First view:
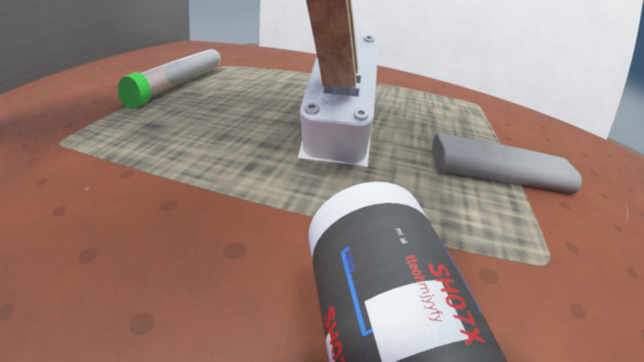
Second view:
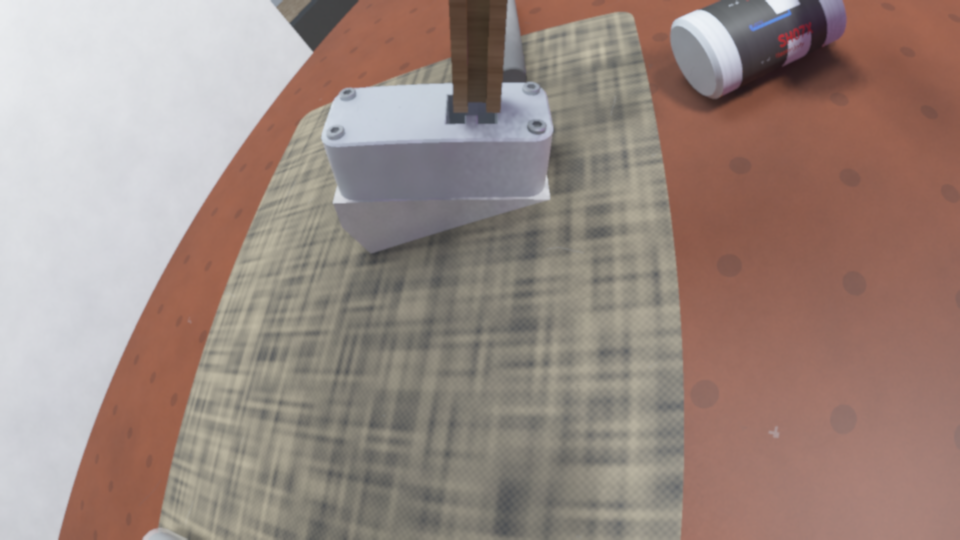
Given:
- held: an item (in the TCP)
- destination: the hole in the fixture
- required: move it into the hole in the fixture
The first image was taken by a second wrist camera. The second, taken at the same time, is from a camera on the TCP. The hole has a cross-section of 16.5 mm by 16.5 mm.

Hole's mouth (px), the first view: (342, 83)
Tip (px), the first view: (341, 78)
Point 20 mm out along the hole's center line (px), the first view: (344, 48)
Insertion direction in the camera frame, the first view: [0.00, 0.55, 0.84]
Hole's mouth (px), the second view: (471, 108)
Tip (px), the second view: (477, 98)
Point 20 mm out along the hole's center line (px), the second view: (470, 57)
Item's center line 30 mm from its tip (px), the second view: (477, 24)
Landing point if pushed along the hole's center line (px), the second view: (477, 108)
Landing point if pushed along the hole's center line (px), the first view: (341, 85)

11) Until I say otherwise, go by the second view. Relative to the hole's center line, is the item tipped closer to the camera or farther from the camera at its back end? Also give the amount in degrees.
Closer, 9 degrees

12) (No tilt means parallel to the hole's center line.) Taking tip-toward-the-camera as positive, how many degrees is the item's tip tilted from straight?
-9 degrees
